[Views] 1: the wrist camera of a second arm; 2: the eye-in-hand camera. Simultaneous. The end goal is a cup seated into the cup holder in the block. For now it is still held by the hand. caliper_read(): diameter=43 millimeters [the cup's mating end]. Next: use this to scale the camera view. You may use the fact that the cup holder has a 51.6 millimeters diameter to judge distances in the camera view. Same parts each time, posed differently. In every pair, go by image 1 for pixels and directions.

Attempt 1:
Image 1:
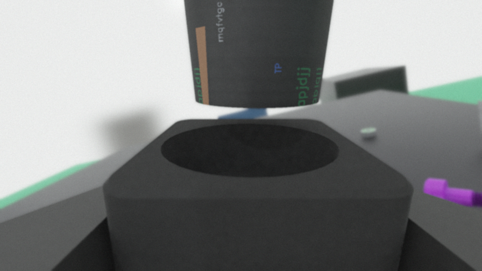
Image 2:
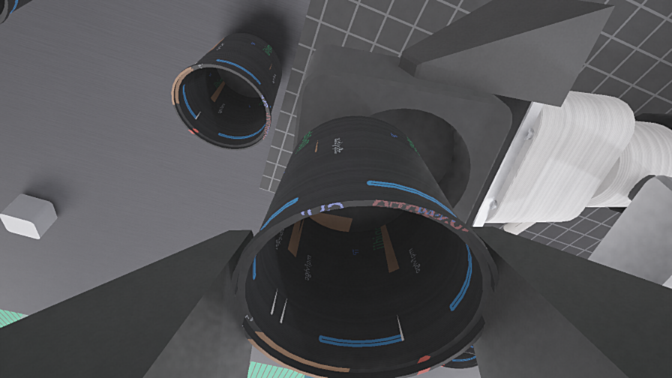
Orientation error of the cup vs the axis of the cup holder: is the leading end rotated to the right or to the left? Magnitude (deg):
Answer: 0 degrees
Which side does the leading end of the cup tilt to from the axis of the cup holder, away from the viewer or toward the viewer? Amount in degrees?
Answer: 0 degrees
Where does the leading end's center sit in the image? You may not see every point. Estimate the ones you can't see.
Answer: (256, 99)
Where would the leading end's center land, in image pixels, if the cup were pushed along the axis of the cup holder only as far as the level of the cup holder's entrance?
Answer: (255, 129)
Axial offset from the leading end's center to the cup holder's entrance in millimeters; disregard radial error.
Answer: 10.9 mm

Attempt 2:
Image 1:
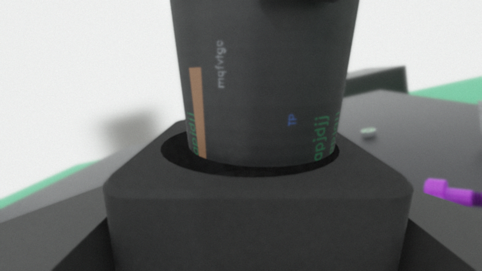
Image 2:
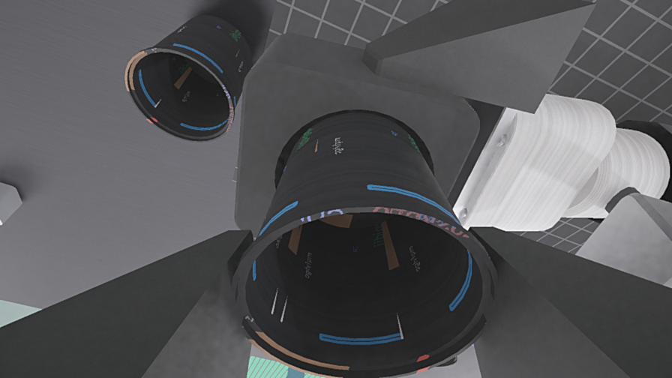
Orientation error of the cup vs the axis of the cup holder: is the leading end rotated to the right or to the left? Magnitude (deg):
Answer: 0 degrees
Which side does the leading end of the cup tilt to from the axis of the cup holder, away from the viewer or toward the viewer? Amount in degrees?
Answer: 0 degrees
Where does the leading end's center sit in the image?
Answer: (260, 140)
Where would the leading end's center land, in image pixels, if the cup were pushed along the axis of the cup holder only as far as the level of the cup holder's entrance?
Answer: (260, 141)
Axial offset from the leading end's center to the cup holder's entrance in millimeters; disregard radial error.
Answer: 0.3 mm

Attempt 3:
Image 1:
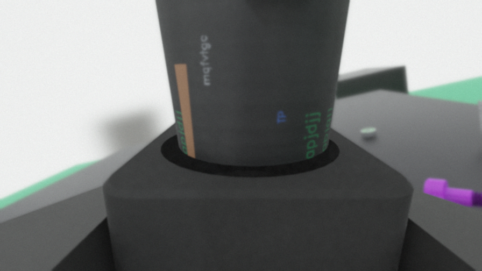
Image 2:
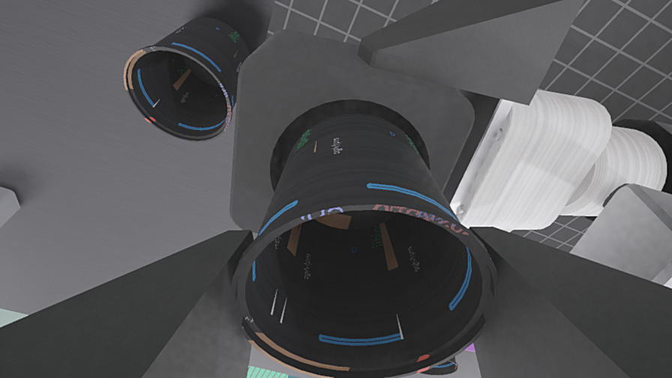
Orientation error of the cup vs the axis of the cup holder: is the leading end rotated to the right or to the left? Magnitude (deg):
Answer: right, 1 degree
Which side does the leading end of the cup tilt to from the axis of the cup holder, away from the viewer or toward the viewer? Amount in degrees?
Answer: away, 1 degree
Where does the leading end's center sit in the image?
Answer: (252, 138)
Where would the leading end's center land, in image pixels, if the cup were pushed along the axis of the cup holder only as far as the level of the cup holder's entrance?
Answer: (252, 142)
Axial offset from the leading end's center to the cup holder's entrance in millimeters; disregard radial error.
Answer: 1.5 mm

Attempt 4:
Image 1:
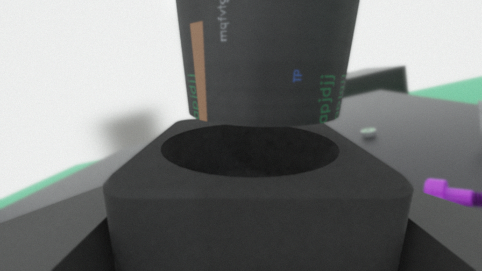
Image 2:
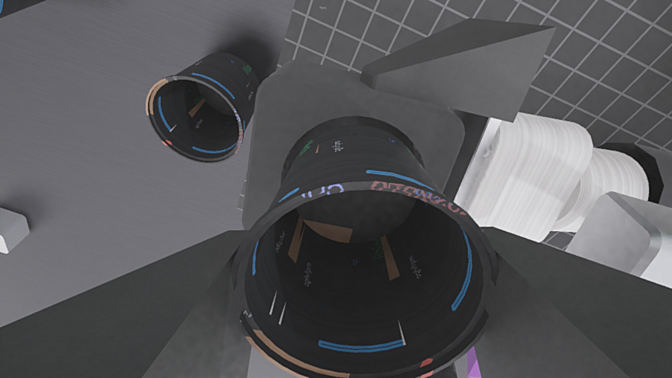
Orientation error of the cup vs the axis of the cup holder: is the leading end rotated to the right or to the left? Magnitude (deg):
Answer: 0 degrees
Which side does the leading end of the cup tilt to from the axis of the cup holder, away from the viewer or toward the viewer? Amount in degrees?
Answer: 0 degrees
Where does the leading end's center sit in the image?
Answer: (262, 110)
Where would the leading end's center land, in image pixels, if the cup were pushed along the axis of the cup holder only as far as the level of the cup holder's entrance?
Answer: (261, 140)
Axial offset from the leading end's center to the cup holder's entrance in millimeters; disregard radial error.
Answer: 9.4 mm

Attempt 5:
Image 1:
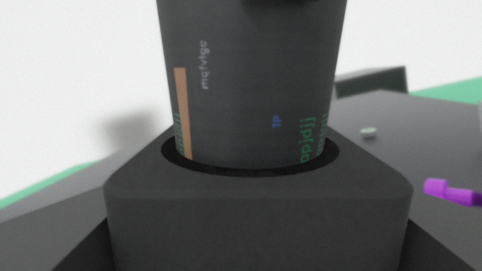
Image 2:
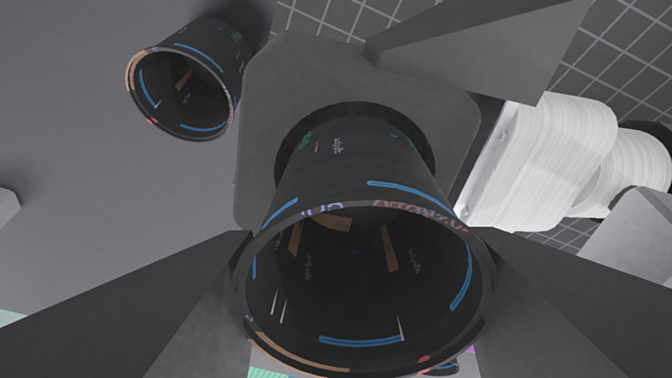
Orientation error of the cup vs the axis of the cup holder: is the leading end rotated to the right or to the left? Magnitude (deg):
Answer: 0 degrees
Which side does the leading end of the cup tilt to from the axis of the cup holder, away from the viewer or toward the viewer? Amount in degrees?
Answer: 0 degrees
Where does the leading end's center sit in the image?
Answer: (249, 141)
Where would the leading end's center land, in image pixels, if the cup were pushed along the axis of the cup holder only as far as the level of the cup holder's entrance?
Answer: (249, 141)
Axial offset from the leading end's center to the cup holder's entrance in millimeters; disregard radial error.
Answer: 0.2 mm

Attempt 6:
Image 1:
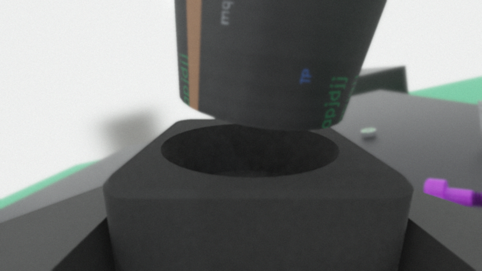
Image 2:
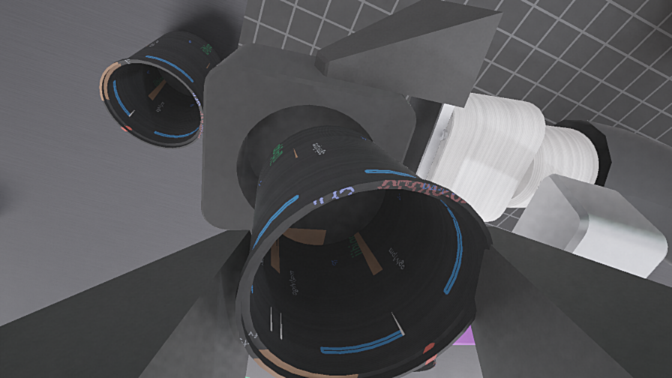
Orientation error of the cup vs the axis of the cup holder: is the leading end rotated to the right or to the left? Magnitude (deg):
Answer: left, 7 degrees
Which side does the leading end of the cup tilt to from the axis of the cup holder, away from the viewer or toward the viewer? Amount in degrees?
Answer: away, 8 degrees
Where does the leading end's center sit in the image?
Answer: (260, 98)
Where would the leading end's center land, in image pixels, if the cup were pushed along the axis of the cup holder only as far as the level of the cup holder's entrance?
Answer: (259, 146)
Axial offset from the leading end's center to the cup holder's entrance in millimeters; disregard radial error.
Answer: 13.6 mm
